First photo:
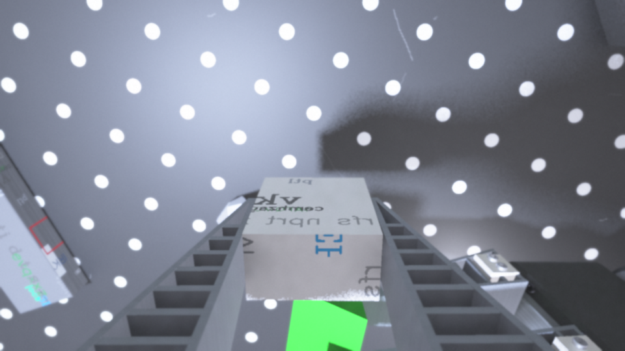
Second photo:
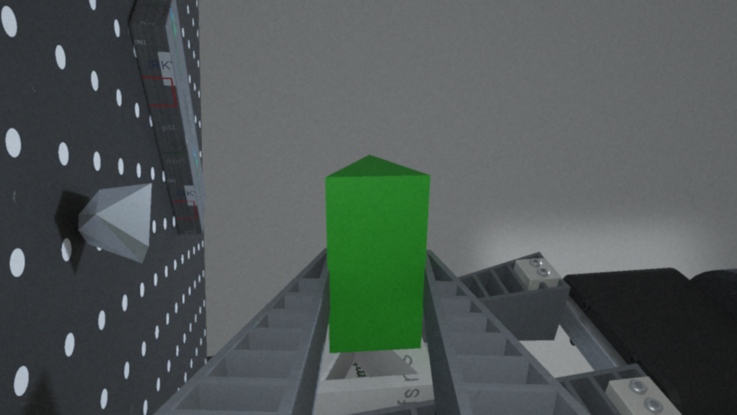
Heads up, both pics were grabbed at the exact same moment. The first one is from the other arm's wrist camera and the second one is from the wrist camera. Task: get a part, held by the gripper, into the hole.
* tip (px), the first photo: (338, 291)
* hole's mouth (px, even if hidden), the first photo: (331, 265)
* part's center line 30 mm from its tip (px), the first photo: (327, 345)
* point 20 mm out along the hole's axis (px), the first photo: (330, 306)
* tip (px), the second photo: (372, 334)
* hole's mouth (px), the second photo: (368, 354)
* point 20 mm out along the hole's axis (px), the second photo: (373, 312)
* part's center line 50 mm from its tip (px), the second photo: (374, 203)
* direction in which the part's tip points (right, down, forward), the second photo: [-0.01, 0.94, 0.34]
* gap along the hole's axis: 12.7 mm
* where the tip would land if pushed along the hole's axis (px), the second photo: (369, 360)
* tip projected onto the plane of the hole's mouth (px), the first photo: (339, 264)
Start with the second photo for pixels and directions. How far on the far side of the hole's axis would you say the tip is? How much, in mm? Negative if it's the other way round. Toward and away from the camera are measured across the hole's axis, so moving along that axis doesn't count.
-3.3
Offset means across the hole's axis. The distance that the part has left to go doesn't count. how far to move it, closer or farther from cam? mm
farther, 3.3 mm
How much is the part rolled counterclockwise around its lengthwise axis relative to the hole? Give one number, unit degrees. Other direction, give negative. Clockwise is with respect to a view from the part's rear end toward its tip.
-5
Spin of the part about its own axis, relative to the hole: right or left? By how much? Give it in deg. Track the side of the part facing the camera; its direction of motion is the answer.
left, 5 deg
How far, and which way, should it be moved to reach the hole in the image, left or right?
0.7 mm left
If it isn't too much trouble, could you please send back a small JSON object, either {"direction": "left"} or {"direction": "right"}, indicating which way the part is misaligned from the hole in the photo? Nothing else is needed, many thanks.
{"direction": "right"}
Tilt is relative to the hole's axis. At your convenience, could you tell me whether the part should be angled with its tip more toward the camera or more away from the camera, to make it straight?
Away
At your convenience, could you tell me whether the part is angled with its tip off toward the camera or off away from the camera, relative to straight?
Toward
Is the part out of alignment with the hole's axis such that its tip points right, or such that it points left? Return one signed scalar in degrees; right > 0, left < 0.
+6
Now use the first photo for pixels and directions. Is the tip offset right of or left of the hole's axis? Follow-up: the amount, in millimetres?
right, 3.3 mm
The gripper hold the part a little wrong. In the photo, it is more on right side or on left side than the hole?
Right side
